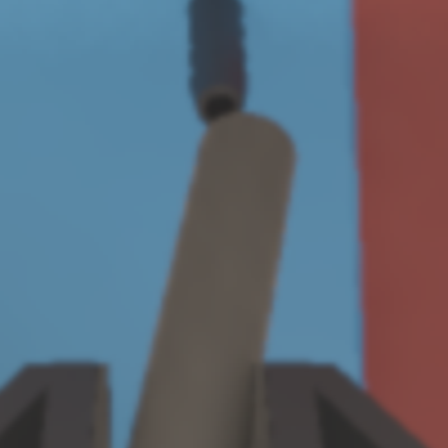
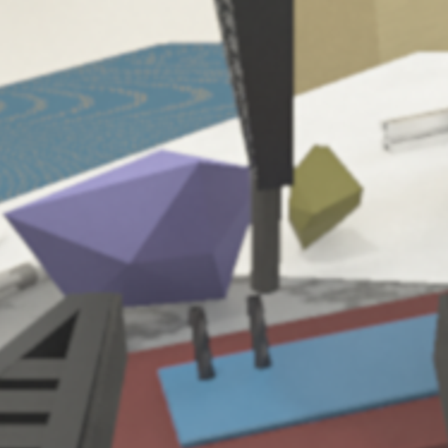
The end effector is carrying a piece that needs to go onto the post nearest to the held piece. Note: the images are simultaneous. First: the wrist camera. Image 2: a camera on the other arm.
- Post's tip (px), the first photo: [220, 107]
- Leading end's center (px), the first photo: [247, 153]
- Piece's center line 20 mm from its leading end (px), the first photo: [217, 302]
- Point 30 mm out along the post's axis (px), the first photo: [230, 297]
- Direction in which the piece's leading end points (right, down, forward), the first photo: [0.14, -0.69, 0.71]
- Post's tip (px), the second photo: [253, 296]
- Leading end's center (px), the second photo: [264, 287]
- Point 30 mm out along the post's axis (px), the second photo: [238, 188]
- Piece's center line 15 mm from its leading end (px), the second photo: [265, 237]
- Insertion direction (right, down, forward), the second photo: [0.12, 0.91, 0.39]
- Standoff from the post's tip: 1.2 mm
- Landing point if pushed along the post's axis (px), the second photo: [265, 291]
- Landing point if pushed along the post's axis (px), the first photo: [247, 146]
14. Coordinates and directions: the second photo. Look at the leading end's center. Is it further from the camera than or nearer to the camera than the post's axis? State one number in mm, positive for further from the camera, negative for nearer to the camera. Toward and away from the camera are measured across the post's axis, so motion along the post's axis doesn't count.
2.5
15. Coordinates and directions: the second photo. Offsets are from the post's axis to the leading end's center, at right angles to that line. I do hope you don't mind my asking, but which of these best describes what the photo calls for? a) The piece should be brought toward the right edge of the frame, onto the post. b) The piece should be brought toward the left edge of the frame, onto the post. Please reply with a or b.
b
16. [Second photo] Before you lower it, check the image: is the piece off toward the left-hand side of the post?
No
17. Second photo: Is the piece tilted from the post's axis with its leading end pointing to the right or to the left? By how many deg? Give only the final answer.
7.8° left
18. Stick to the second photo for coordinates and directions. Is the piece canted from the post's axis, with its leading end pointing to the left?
Yes
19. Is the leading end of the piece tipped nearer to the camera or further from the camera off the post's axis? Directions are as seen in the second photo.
Further
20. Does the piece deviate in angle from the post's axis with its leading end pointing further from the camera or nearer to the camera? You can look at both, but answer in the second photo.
Further
